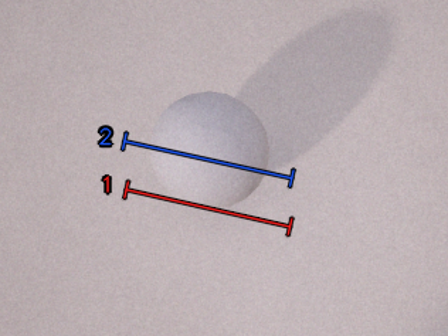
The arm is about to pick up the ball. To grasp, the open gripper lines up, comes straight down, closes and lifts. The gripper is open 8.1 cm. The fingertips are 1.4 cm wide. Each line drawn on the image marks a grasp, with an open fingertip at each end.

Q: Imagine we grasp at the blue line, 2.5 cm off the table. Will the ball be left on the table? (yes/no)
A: no
